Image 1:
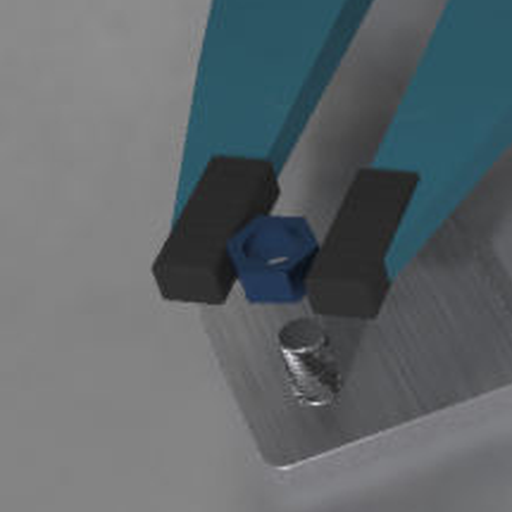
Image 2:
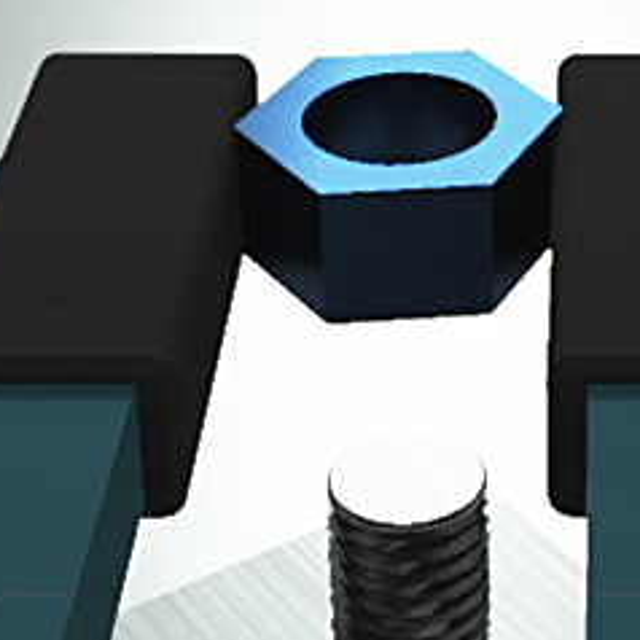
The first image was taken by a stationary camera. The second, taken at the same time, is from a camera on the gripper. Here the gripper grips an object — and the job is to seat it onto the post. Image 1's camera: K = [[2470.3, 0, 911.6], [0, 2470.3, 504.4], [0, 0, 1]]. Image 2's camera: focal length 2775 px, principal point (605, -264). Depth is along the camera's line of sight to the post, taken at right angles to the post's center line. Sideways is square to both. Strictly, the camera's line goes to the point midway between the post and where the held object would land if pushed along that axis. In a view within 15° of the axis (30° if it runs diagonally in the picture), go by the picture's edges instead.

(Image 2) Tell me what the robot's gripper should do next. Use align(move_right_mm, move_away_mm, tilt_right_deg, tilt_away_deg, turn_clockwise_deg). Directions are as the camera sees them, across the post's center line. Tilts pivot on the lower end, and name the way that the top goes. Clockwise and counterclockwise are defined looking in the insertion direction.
align(-0.1, 0.0, 0, 0, 0)
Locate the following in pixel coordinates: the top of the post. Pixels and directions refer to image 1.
(301, 333)
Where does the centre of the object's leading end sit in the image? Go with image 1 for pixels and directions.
(282, 276)
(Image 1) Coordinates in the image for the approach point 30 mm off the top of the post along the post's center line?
(256, 190)
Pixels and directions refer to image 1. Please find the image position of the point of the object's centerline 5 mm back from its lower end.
(274, 252)
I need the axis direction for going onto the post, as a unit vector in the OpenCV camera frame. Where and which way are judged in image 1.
[0.04, 0.67, 0.75]
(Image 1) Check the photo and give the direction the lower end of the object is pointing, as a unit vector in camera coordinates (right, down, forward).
[0.04, 0.67, 0.75]
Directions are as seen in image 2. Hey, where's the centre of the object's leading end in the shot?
(403, 248)
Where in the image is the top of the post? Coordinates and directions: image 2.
(407, 475)
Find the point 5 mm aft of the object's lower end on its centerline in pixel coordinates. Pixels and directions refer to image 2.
(400, 152)
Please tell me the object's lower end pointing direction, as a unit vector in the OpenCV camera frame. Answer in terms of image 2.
[0.00, 0.94, 0.35]
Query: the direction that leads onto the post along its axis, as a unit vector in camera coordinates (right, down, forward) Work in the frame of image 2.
[0.00, 0.94, 0.35]
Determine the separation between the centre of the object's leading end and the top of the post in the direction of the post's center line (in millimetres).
12 mm
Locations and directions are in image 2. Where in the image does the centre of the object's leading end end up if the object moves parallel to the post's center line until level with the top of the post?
(410, 475)
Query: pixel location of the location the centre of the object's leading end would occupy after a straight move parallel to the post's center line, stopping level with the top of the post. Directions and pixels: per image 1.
(300, 333)
